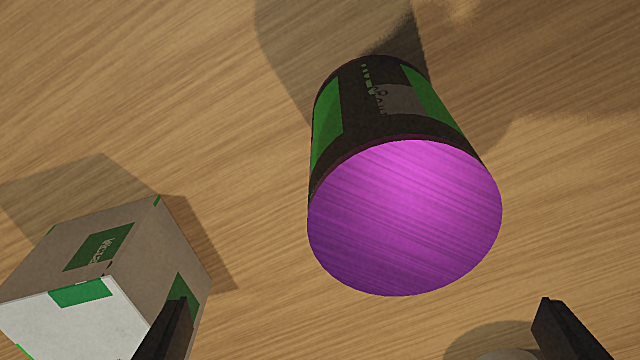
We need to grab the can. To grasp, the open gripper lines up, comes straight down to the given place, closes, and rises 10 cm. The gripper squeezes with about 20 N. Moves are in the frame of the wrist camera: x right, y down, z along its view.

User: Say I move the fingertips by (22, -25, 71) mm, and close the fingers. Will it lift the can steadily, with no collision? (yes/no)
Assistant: yes

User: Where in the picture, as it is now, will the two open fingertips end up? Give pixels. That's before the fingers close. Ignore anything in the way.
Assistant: (296, 198) and (503, 199)
